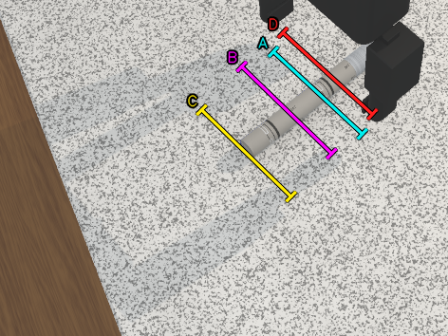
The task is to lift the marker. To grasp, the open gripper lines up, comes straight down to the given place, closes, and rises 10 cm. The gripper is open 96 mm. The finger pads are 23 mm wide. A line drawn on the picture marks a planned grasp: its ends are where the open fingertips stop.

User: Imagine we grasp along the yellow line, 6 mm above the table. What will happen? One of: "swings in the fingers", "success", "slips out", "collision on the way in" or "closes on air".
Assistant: success
